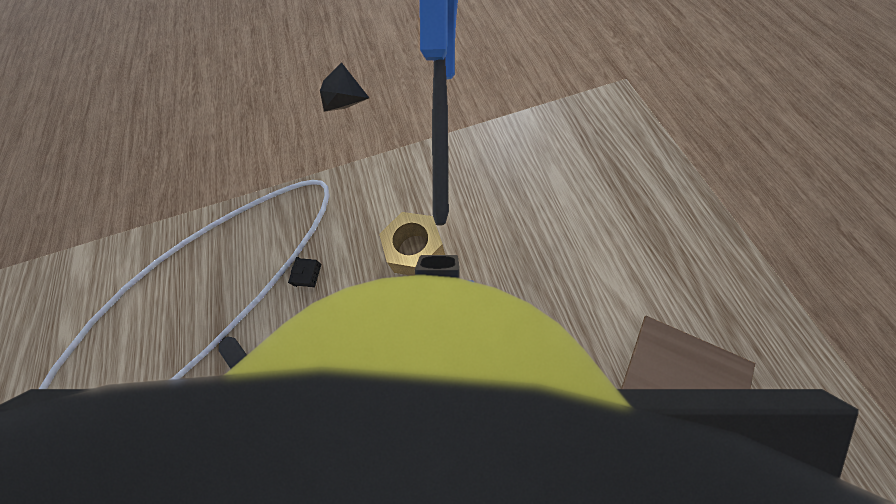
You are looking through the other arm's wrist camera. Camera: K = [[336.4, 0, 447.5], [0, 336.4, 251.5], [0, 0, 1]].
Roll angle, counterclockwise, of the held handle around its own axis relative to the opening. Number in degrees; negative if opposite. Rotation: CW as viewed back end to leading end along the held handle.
9

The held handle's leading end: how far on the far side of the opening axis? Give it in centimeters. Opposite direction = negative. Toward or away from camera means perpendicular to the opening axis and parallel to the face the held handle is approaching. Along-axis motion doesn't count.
0.90

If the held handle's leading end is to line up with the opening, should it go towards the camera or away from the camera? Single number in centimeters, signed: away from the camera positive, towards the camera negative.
-0.90

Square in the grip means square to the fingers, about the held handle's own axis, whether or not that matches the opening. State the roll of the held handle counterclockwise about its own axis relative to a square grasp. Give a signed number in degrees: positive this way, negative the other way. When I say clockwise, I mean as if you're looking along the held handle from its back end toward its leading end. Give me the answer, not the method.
16

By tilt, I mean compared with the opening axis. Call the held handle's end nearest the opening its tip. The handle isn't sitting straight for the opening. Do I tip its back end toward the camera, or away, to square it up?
Toward

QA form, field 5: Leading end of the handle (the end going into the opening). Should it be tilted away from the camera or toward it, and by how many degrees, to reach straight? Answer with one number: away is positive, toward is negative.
14°
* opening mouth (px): (438, 261)
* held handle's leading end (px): (440, 224)
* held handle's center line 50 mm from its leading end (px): (439, 92)
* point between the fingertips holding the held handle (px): (439, 69)
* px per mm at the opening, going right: 2.8
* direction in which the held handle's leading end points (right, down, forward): [0.01, 1.00, -0.04]
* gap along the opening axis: 1.22 cm
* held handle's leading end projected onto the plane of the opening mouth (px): (440, 256)
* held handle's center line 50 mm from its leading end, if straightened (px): (439, 78)
